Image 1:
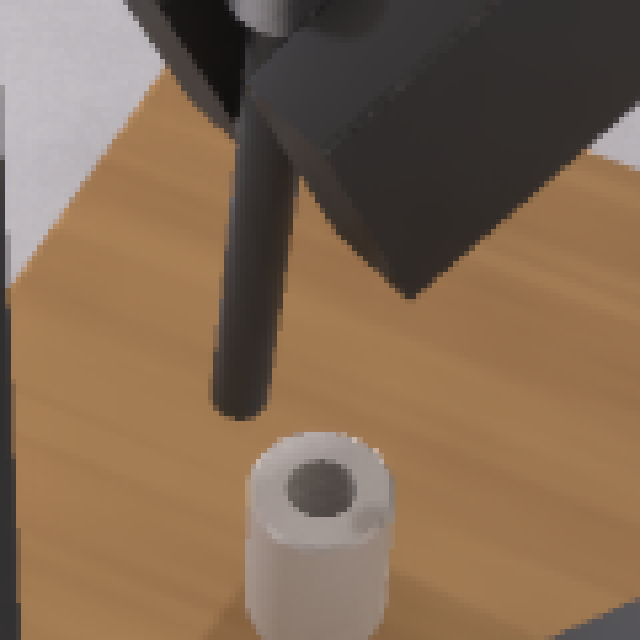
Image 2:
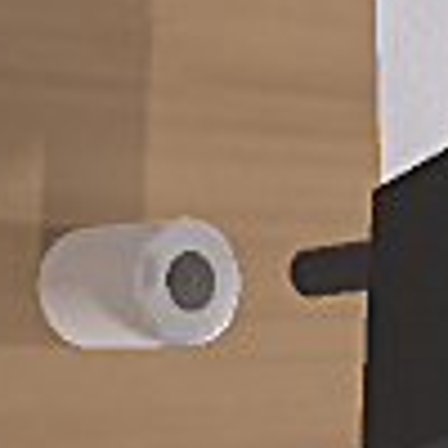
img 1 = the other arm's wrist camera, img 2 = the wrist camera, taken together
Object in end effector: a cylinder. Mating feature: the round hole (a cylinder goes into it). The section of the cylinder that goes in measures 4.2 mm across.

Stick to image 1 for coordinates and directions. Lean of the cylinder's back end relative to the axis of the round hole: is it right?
Yes
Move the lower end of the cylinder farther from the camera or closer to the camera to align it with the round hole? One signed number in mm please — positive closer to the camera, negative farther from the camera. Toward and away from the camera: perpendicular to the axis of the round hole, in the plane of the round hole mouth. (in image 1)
2
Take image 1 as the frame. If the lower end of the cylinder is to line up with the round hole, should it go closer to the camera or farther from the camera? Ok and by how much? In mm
2 mm closer
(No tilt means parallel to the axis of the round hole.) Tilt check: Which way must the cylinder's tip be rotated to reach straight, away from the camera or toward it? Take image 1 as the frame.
The tip must be rotated 4° toward the camera.
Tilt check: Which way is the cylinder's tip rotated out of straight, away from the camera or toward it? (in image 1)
The tip is rotated 4° away from the camera.
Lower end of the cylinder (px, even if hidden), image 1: (239, 399)
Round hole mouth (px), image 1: (321, 488)
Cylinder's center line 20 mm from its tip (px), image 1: (259, 231)
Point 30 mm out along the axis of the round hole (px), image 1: (336, 216)
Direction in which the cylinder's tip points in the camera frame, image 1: [-0.06, 0.45, 0.89]
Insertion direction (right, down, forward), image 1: [0.00, 0.51, 0.86]
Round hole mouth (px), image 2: (191, 281)
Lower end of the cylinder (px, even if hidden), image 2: (305, 274)
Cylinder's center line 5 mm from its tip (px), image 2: (340, 269)
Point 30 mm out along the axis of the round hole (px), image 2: (438, 264)
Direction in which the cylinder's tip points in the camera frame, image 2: [-0.69, 0.05, 0.73]
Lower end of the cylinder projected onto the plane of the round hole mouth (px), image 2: (253, 277)
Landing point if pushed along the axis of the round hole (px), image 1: (238, 458)
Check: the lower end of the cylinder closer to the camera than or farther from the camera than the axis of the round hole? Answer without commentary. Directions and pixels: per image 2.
Farther
